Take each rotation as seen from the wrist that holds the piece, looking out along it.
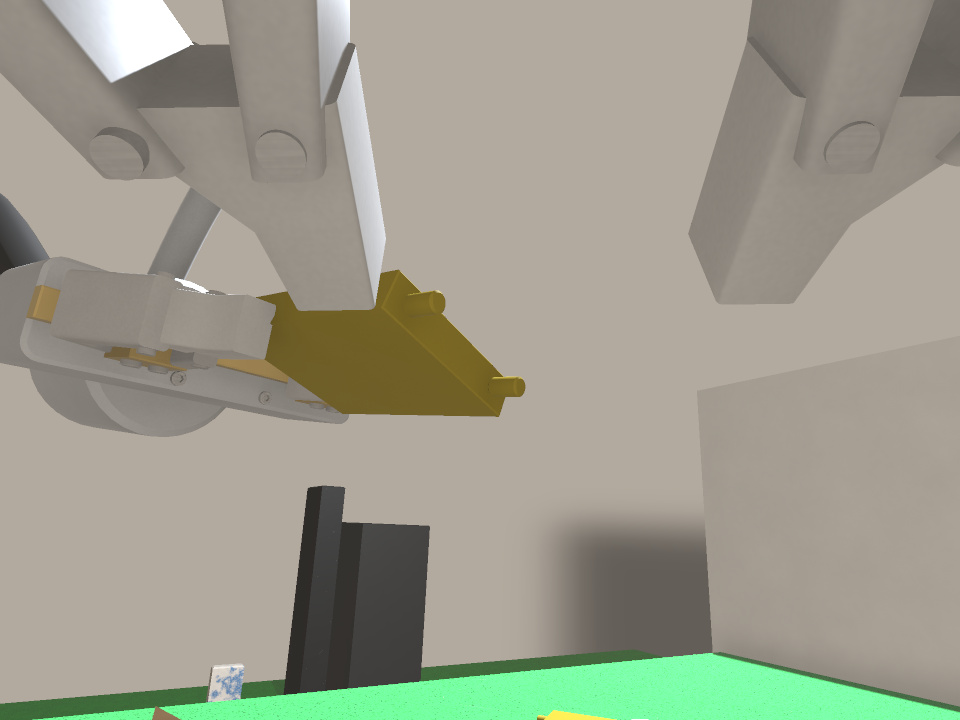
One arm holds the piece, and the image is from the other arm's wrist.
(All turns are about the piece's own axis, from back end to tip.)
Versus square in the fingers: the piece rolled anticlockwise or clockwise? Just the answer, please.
Anticlockwise
